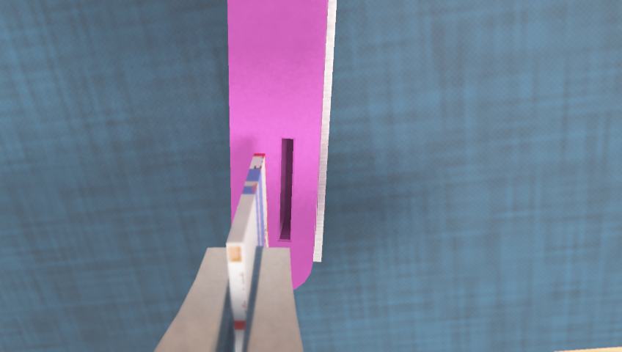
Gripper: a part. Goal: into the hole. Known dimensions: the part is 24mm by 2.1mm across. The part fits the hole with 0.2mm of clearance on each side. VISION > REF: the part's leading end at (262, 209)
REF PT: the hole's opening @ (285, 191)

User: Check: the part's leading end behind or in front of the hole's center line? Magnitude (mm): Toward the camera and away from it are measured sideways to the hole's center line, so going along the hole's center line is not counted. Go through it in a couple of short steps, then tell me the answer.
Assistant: Leading end at (262, 209), hole at (285, 191)
Gap along the axis ≈ 12.2 mm
Pushed straight in, it lands at (270, 186)
Its miss has a component of 0.7 px toward the viewer
Scale that way ≈ 4.11 px/mm
Offset = 0.7 / 4.11 = 0.2 mm
Answer: 0.2 mm in front

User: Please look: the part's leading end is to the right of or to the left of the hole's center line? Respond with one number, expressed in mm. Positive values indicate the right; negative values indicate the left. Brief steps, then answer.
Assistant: Leading end at (262, 209), hole at (285, 191)
Gap along the axis ≈ 12.2 mm
Pushed straight in, it lands at (270, 186)
Its miss has a component of 16.2 px to the left
Scale that way ≈ 4.49 px/mm
Offset = 16.2 / 4.49 = 3.6 mm
Answer: -3.6

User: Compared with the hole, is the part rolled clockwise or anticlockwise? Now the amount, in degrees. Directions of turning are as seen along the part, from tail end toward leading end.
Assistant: 2° anticlockwise

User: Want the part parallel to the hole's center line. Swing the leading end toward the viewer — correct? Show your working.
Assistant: If it were straight, the part would be seen about 26° from end-on
It's seen about 29° from end-on
Its tail end leans 29 - 26 = 3° away from the viewer, so its leading end points toward the viewer
Answer: No

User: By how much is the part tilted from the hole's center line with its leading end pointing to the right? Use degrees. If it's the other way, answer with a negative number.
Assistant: -4
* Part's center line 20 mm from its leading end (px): (250, 267)
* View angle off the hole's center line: 23°
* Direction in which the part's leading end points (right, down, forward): [0.00, -0.41, 0.91]
